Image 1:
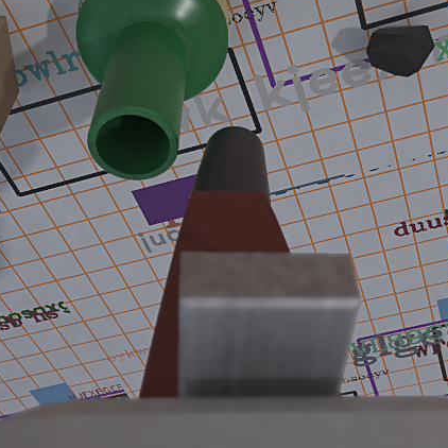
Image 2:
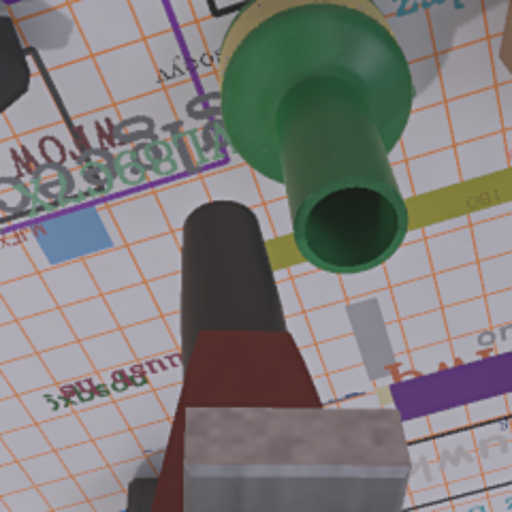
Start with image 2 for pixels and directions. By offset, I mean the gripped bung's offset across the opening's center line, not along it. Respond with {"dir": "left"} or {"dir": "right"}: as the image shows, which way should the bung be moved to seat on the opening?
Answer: {"dir": "right"}
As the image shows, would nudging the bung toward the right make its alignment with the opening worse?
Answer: No
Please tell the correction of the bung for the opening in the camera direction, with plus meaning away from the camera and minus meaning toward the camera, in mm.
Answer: +5 mm
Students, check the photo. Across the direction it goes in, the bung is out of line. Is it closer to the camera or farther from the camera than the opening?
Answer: Closer
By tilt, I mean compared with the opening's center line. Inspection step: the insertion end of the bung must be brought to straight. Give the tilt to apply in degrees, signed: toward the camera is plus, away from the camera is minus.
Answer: -8.9°
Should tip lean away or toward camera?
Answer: away
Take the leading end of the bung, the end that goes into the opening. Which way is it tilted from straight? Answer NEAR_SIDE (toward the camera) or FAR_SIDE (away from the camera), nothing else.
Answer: NEAR_SIDE
